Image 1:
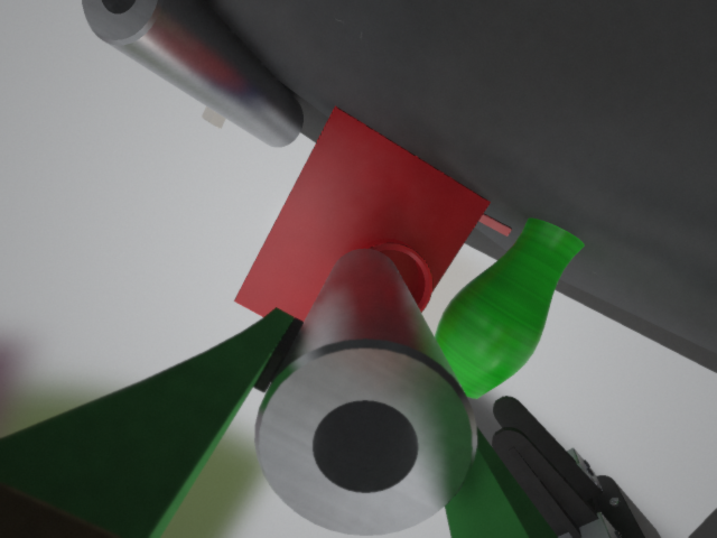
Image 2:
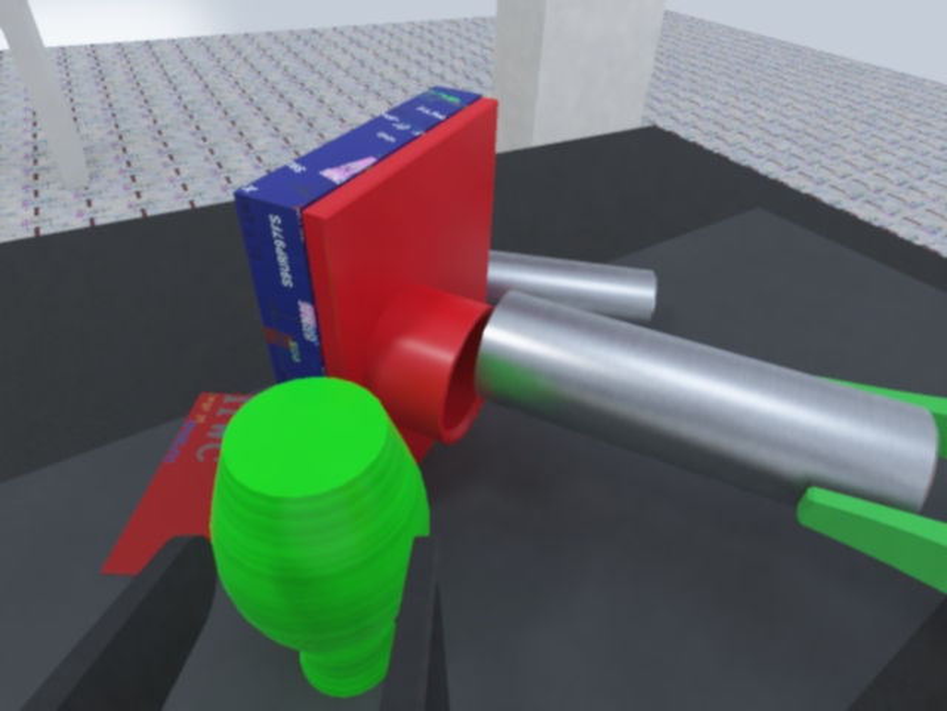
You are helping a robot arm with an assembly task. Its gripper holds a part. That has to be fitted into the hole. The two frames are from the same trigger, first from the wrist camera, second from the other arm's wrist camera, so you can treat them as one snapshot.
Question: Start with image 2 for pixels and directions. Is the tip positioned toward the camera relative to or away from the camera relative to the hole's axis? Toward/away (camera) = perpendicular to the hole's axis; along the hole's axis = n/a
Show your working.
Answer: Image 2: tip at (498, 344), hole at (473, 376)
Image 1: tip at (364, 283), hole at (389, 286)
Let g be the gap along the axis, d the offset away from image 2's camera, and s the offset downward in image 2
s ≈ -12.0 mm
In image 2 it looks 4.4 mm out along the axis: 0.96 g + 0.29 d + 0.01 s = 4.4
In image 1 it looks -5.1 mm out along the axis: 0.24 g - 0.97 d + 0.02 s = -5.1
Solving: g = 3.0 mm, d = 5.7 mm
Final answer: Away
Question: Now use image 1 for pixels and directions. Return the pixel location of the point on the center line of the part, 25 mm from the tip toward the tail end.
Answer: (364, 296)
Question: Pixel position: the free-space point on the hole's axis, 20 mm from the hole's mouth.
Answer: (392, 296)
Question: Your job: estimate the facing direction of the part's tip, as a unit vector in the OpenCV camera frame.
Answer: [0.01, -0.20, 0.98]
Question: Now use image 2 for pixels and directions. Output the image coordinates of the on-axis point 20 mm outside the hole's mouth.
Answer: (532, 396)
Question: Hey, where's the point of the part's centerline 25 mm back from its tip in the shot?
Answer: (571, 368)
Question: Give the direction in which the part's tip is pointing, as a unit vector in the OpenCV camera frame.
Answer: [-0.91, -0.29, 0.30]
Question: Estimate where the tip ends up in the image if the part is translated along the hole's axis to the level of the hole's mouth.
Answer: (489, 342)
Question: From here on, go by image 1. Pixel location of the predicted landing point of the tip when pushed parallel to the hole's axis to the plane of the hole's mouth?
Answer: (364, 282)
